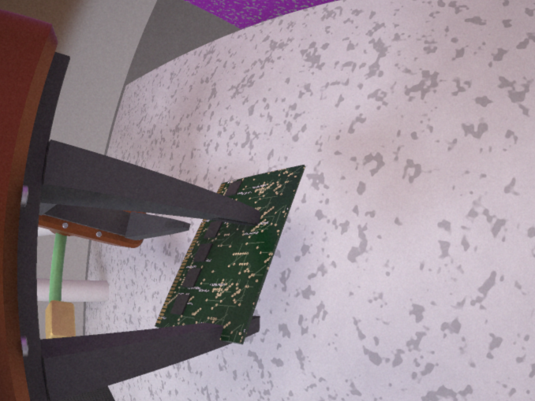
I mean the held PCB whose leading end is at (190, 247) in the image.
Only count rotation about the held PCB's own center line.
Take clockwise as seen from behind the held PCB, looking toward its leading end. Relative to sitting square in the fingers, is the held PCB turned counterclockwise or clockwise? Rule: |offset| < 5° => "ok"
Clockwise

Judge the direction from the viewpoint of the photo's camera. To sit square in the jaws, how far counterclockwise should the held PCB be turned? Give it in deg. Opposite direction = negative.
30

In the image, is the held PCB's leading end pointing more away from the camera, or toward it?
Away

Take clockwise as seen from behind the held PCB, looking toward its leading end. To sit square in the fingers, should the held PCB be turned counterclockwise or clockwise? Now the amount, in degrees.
30° counterclockwise
